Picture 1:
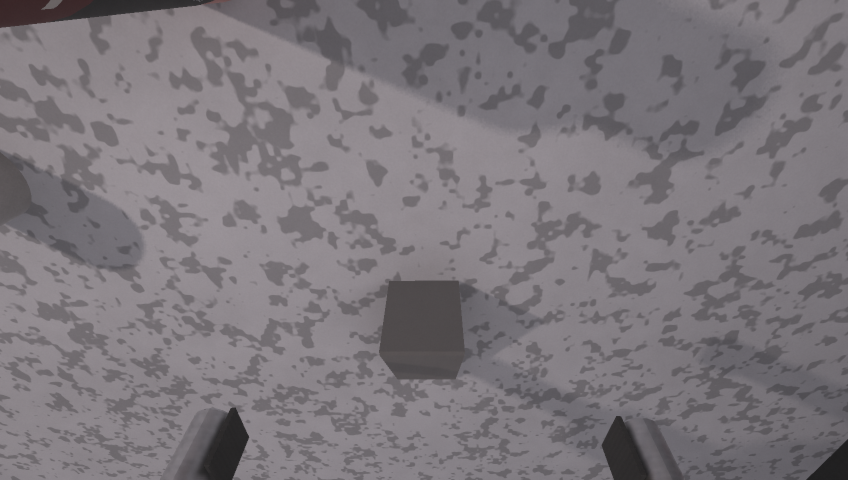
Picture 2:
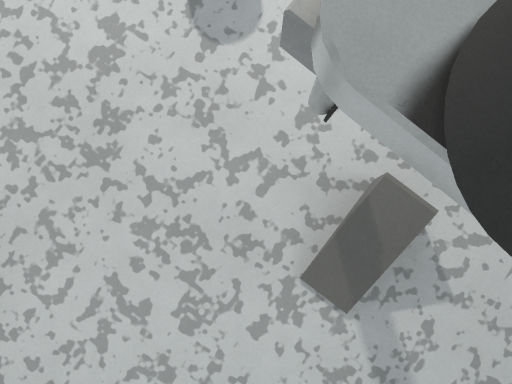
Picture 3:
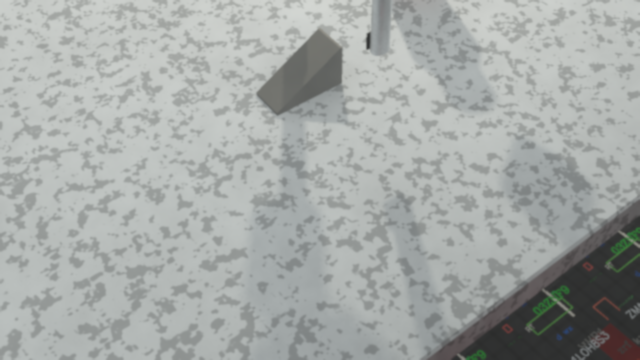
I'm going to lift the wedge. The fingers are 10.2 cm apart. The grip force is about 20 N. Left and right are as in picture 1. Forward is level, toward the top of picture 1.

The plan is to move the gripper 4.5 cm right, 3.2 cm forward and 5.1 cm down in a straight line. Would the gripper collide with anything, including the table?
No.
